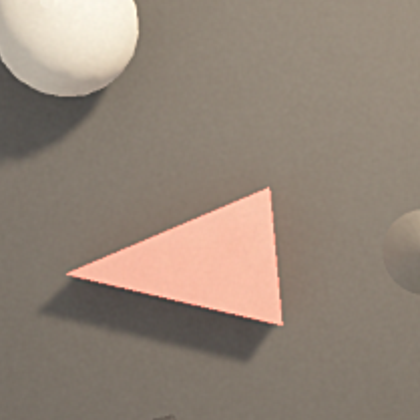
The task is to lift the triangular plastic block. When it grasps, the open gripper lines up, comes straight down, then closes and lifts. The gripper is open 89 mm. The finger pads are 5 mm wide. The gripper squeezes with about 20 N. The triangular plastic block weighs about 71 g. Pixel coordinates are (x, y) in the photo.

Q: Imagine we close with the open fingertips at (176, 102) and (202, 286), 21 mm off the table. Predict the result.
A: A finger hits the triangular plastic block on the way in.
